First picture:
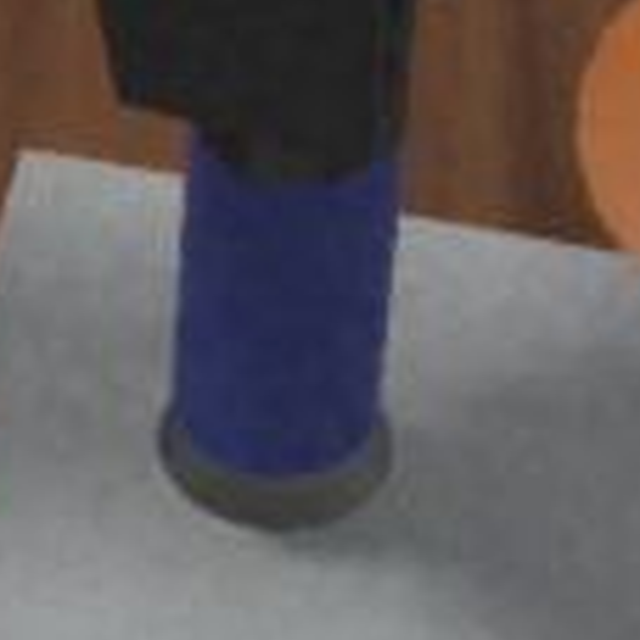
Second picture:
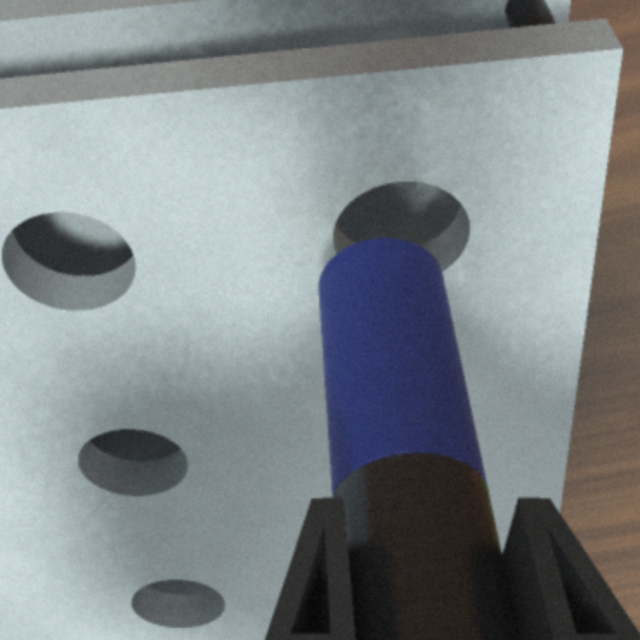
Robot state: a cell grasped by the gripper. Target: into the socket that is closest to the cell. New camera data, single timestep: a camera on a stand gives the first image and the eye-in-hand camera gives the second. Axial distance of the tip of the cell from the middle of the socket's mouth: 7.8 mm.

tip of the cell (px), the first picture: (274, 402)
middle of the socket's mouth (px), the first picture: (275, 441)
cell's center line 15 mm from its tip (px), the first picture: (287, 254)
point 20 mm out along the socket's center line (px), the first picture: (292, 247)
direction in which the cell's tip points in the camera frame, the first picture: [-0.05, 0.66, 0.75]
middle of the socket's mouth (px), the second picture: (401, 235)
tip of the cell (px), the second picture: (380, 282)
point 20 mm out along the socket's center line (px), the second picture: (422, 359)
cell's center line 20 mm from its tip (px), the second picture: (399, 421)
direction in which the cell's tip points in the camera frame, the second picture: [0.00, -0.63, 0.78]
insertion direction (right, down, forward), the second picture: [0.00, -0.63, 0.77]
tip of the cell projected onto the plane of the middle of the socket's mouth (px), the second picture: (374, 238)
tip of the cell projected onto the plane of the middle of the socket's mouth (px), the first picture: (268, 475)
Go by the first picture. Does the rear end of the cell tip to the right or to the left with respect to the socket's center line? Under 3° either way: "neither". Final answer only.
neither
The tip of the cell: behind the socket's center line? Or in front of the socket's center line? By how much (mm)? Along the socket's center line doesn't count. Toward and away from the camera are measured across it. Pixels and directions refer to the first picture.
3.2 mm in front
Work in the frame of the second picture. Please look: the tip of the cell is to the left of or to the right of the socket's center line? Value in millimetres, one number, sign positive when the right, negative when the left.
-3.3
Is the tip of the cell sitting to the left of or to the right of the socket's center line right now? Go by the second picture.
left
